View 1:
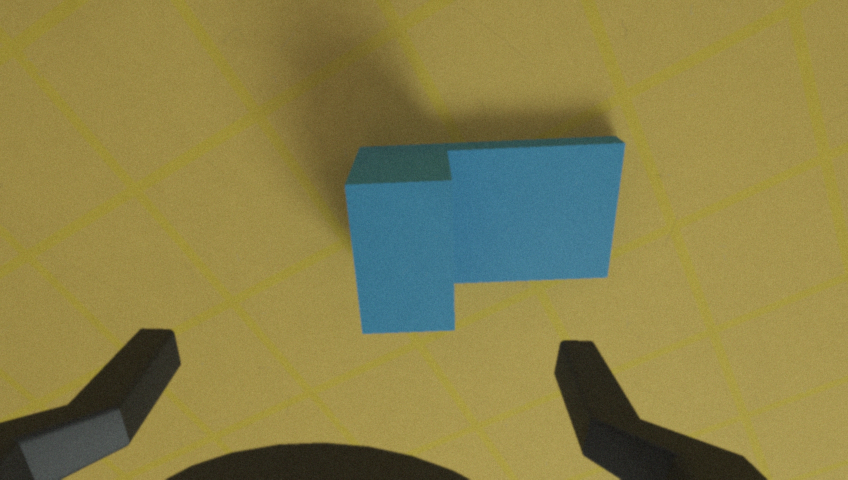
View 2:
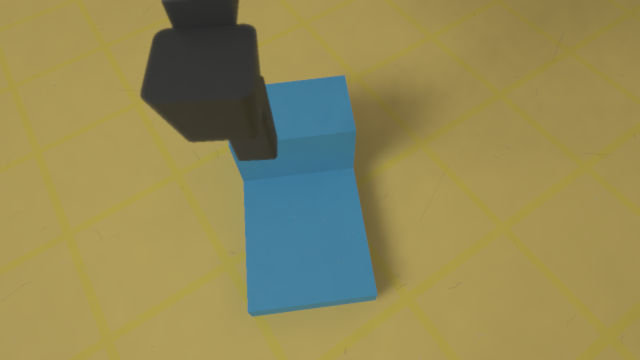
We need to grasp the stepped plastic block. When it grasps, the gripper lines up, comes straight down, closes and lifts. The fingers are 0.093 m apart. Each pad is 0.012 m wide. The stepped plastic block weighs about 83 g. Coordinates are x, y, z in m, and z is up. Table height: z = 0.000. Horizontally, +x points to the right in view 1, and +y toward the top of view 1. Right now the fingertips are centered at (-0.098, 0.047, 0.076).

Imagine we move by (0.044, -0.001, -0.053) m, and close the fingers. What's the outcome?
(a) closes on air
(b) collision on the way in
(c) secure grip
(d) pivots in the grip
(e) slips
b
